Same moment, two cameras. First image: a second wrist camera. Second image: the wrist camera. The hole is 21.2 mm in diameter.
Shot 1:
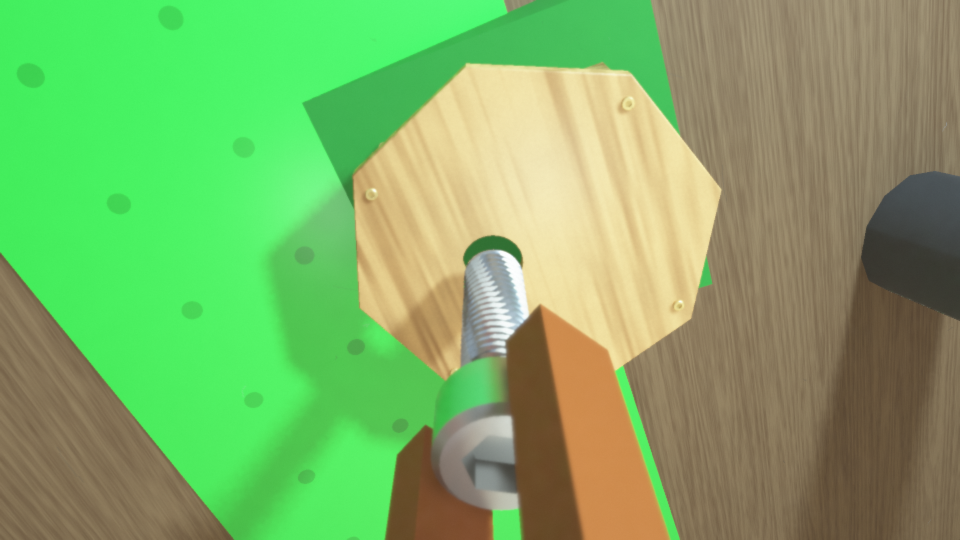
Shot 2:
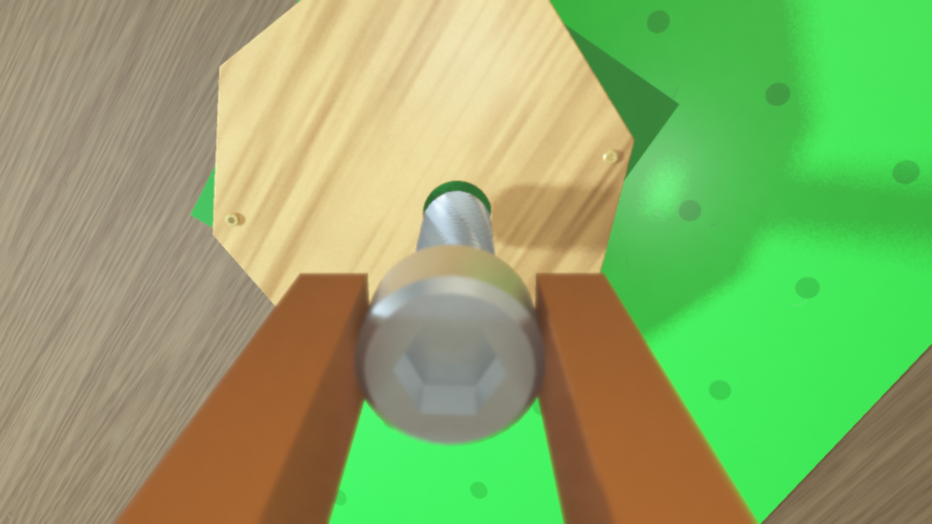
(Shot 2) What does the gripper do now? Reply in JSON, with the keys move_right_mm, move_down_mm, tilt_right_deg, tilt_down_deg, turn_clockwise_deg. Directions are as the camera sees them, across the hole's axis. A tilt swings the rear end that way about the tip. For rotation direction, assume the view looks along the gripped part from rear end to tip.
{"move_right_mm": 0.0, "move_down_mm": -0.2, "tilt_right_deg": 0, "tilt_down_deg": 0, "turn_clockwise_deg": 0}
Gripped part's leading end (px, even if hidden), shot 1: (493, 274)
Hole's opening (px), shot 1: (492, 262)
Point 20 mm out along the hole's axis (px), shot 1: (494, 291)
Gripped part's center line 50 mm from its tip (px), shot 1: (497, 363)
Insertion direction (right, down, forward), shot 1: [-0.01, -0.47, 0.88]
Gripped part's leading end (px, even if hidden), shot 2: (456, 223)
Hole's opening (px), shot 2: (457, 214)
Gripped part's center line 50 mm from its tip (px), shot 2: (453, 286)
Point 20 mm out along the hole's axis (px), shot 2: (456, 233)
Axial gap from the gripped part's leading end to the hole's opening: 9.0 mm
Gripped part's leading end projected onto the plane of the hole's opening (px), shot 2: (457, 215)
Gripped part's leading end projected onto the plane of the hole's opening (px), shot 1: (492, 262)
